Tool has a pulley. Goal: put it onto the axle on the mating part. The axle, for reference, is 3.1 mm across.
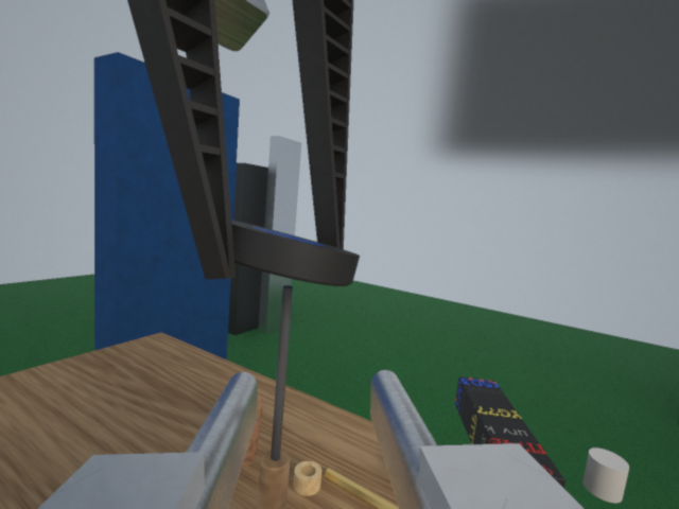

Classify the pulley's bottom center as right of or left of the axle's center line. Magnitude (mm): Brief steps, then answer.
Bottom at (281, 266), axle at (287, 286)
Gap along the axis ≈ 6.5 mm
Pushed straight on, it lands at (280, 287)
Its miss has a component of 7.4 px left
Scale that way ≈ 3.36 px/mm
Offset = 7.4 / 3.36 = 2.2 mm
Answer: left, 2.2 mm

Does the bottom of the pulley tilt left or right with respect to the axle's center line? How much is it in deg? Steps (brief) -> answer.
Bottom at (281, 266)
10 mm back along its center line: (290, 233)
If it were straight, that would be at (284, 232)
The difference has a component of 6.3 px right
At about 3.47 px/mm, that's 6.3 / 3.47 = 1.8 mm
Its top leans asin(1.8 / 10) = 10° that way, so its bottom points left
Answer: left, 10°

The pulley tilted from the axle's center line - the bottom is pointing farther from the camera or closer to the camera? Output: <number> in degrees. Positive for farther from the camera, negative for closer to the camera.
-4
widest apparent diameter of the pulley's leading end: 149 px
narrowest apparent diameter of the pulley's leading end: 18 px
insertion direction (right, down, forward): [-0.09, 0.99, 0.14]
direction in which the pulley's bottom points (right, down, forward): [-0.26, 0.96, 0.05]
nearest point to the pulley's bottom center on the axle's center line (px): (289, 265)
